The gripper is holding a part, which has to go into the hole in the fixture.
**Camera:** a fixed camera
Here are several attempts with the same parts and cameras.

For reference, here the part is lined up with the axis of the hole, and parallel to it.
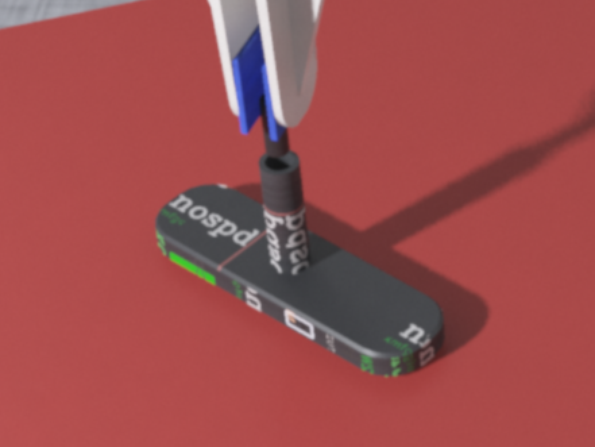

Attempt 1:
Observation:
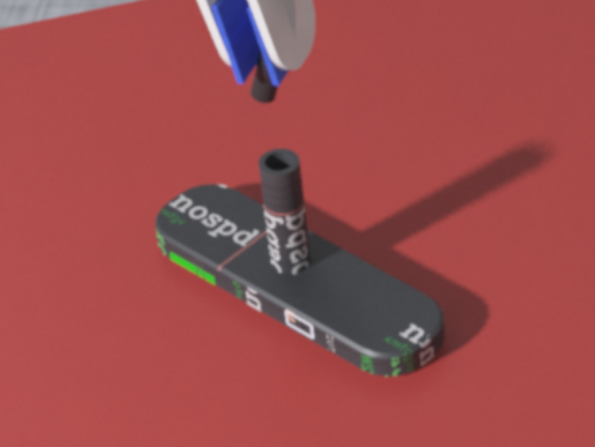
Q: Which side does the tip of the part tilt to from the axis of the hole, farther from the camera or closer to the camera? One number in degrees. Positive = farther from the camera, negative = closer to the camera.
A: 5.5
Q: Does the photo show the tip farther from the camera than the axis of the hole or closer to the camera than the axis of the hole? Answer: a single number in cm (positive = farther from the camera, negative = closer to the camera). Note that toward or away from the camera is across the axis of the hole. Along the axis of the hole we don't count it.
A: -0.4
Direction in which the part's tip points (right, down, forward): [-0.27, 0.63, 0.73]

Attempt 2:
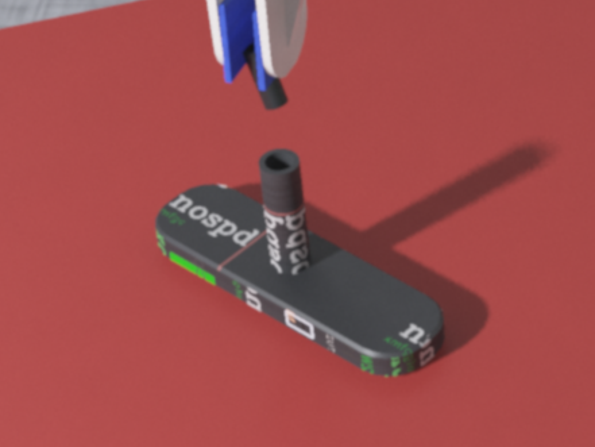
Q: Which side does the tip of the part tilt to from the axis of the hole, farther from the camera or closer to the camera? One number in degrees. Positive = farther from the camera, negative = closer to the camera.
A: -14.0
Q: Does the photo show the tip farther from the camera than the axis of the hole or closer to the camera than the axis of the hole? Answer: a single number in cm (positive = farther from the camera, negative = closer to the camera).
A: 0.3
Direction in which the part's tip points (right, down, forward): [0.29, 0.79, 0.54]

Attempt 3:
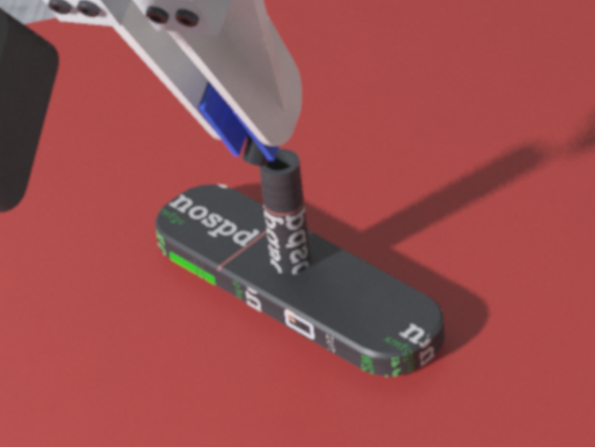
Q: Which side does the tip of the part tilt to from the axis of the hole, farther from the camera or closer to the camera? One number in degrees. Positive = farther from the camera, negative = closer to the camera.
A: -17.7
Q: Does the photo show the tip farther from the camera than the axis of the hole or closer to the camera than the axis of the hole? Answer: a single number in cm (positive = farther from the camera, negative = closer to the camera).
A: -1.1
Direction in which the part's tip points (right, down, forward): [-0.27, 0.87, 0.42]

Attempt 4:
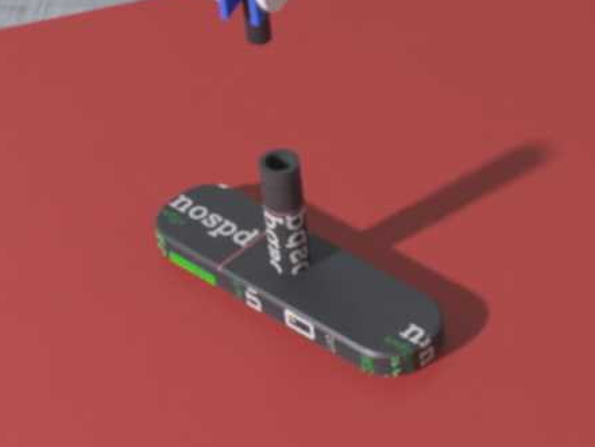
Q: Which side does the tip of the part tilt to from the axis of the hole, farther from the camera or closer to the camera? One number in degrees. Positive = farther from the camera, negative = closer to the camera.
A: 0.0
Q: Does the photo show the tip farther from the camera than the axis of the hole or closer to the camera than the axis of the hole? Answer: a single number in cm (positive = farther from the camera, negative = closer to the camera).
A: 0.4
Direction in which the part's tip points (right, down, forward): [0.01, 0.69, 0.72]

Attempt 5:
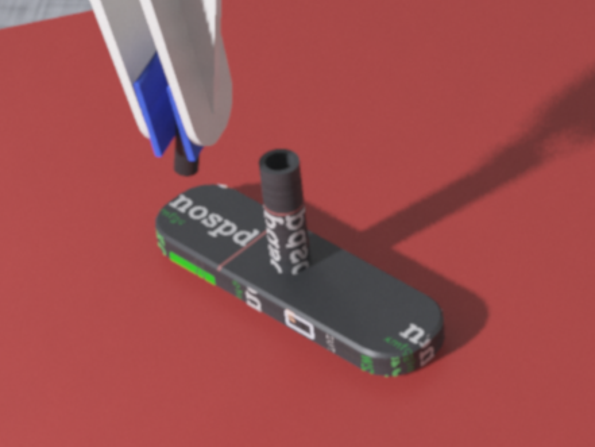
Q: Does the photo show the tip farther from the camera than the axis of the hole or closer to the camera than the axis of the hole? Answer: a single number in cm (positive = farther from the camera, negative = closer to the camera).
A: -0.8
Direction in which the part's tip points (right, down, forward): [-0.16, 0.69, 0.71]

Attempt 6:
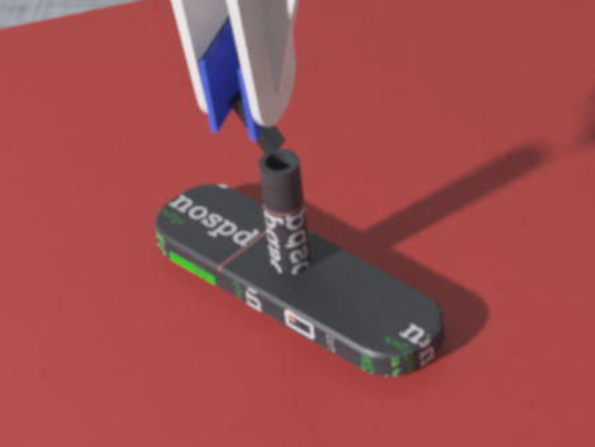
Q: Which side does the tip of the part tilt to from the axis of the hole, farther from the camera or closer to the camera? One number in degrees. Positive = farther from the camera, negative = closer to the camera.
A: -18.8
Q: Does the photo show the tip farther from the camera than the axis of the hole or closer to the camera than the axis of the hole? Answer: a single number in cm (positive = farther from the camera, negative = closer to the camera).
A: -0.8
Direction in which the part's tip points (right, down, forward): [0.50, 0.73, 0.46]

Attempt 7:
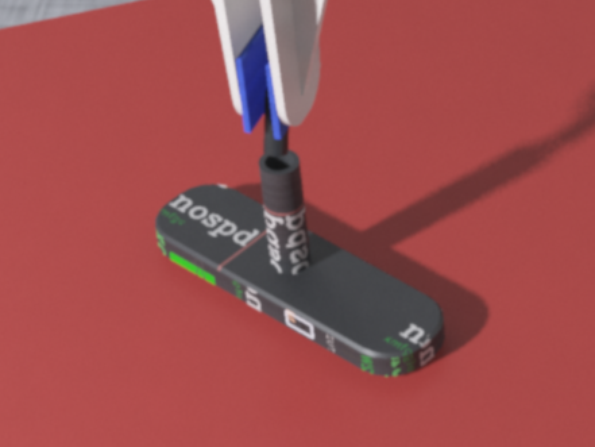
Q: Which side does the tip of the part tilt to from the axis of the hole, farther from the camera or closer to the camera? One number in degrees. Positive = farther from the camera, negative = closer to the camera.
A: -18.3
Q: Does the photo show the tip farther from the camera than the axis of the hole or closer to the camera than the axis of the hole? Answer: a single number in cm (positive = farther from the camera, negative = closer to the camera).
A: -0.1
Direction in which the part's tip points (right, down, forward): [-0.09, 0.89, 0.45]
